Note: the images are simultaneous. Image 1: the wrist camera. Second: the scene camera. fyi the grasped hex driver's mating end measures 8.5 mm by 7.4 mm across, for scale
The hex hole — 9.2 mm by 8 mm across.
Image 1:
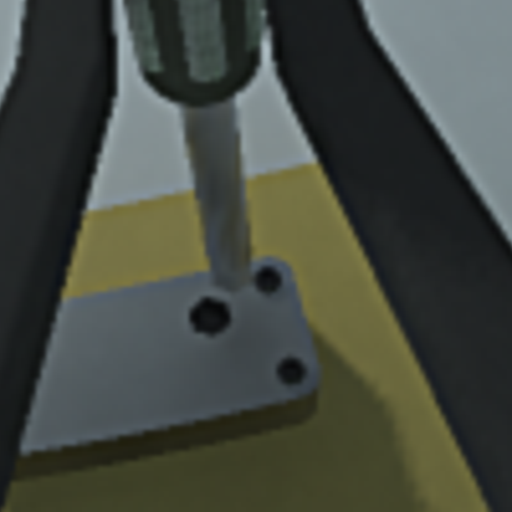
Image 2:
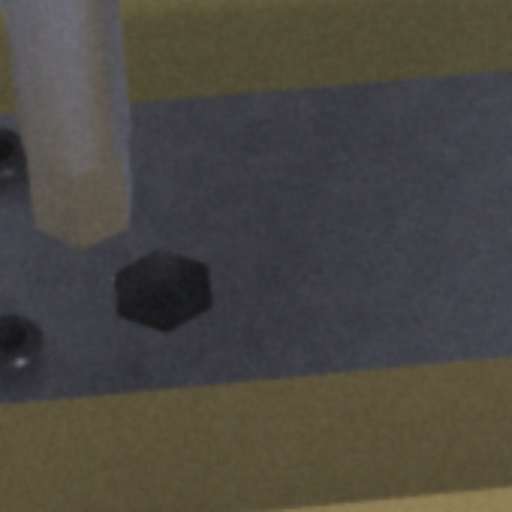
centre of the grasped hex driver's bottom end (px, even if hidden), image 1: [232, 275]
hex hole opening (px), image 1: [210, 316]
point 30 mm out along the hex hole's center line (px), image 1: [199, 252]
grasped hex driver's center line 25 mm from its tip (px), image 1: [223, 213]
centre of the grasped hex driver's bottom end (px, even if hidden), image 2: [84, 211]
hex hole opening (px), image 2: [163, 290]
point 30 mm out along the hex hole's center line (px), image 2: [138, 47]
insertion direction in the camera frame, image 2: [-0.04, 0.60, 0.80]
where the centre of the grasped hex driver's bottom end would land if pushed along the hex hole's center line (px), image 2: [97, 314]
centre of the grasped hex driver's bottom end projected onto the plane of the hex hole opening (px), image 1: [235, 302]
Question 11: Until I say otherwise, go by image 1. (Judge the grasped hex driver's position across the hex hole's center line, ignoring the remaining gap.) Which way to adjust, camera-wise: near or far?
Near.
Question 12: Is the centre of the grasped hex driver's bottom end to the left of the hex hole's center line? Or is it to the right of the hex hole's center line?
right
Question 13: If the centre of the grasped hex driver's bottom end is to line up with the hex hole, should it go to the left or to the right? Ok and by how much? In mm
5 mm left
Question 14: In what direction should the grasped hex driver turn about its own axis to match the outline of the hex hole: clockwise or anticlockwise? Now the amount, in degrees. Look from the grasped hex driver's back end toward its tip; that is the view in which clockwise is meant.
7.1° anticlockwise
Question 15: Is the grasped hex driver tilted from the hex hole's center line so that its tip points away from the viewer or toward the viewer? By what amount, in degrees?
1.1° toward
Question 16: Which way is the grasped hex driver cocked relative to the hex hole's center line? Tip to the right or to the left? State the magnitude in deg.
0.7° right
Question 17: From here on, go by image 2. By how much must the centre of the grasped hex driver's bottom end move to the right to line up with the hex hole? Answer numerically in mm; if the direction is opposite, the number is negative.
6
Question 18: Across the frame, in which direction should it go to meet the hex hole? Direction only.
right
